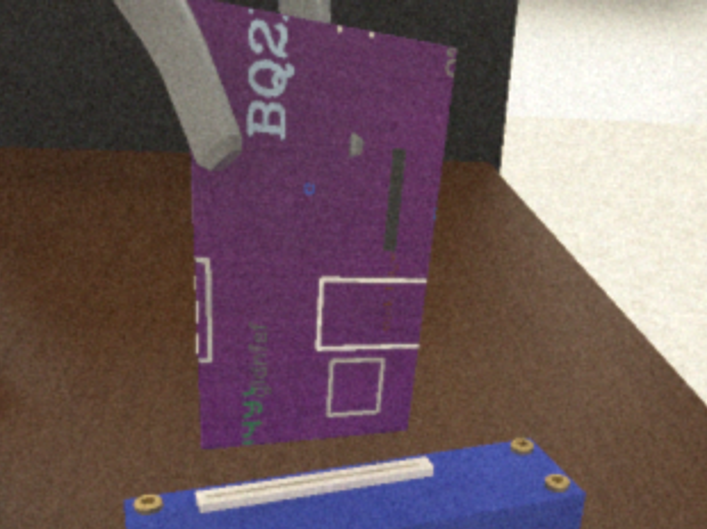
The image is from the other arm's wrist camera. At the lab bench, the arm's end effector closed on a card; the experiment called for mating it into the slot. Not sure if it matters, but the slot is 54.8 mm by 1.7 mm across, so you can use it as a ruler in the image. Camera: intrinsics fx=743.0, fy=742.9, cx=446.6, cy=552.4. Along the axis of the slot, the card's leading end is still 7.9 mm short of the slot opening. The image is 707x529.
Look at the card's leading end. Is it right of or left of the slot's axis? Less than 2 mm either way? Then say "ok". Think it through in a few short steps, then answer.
Leading end at (311, 439), slot at (319, 479)
Gap along the axis ≈ 7.9 mm
Pushed straight in, it lands at (313, 466)
Its miss has a component of 5.3 px left
Scale that way ≈ 3.99 px/mm
Offset = 5.3 / 3.99 = 1.3 mm
Answer: ok
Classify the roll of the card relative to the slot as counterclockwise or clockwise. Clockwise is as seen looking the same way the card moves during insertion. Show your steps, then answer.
Across its leading end, its midline runs from (207, 448) to (401, 430)
Matched to the slot, that would run from (204, 442) to (406, 436)
So it's rolled about 8° counterclockwise
Answer: counterclockwise
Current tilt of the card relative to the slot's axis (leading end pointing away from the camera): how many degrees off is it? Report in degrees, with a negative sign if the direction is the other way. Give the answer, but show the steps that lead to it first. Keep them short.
If it were straight, the card would be seen about 63° from end-on
It's seen about 64° from end-on
Its back end leans 64 - 63 = 1° farther from the camera, so its leading end points closer to the camera
Answer: -1
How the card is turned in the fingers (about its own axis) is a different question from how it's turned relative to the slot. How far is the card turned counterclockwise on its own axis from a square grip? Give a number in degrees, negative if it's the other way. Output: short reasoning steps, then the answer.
Across its leading end, its midline runs from (207, 448) to (401, 430)
Square in the fingers, that would run from (228, 467) to (379, 415)
So it's rolled about 23° clockwise
Answer: -23
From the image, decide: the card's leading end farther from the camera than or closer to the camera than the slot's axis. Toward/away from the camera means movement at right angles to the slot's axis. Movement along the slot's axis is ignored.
farther
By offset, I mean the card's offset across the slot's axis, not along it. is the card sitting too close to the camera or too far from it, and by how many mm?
too far from the camera, 6.8 mm
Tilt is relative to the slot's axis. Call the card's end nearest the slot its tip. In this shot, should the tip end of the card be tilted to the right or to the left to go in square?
It should be tilted to the right.
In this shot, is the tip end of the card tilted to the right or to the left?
It's tilted to the left.
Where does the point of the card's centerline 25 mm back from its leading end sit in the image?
(316, 341)
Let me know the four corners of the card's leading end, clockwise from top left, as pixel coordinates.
(207, 447), (401, 430), (402, 431), (208, 449)
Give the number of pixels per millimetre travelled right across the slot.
4.0
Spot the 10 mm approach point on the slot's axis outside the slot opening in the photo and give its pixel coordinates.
(316, 443)
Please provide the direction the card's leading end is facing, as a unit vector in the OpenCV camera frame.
[-0.15, 0.83, 0.54]
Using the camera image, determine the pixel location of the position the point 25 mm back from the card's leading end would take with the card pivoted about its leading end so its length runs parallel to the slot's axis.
(304, 342)
